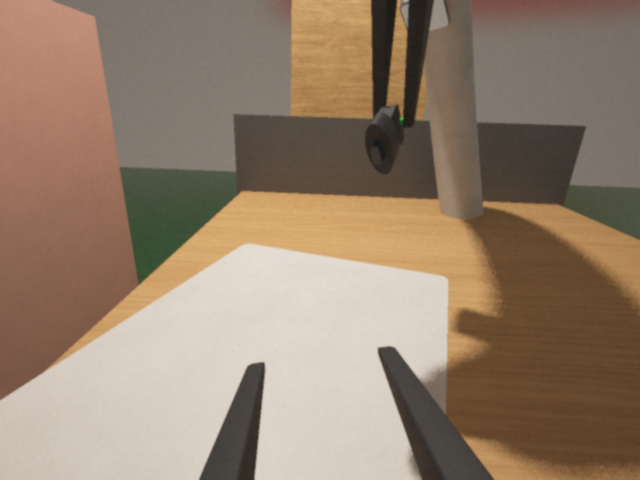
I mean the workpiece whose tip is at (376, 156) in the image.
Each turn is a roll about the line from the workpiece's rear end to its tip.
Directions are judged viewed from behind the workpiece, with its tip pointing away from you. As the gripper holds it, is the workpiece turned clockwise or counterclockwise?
clockwise
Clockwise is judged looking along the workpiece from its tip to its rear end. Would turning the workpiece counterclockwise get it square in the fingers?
no
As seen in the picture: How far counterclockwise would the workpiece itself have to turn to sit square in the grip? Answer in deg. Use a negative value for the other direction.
-6
